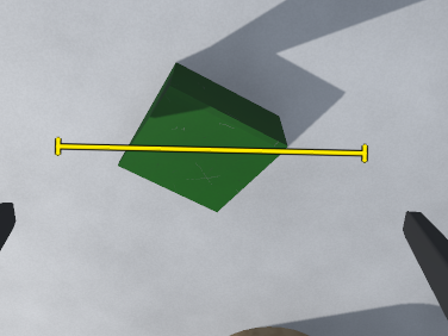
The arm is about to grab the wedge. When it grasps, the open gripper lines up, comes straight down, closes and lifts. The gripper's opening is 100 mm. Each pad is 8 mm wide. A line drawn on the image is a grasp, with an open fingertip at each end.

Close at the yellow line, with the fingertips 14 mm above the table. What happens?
It slips out of the fingers as they lift.
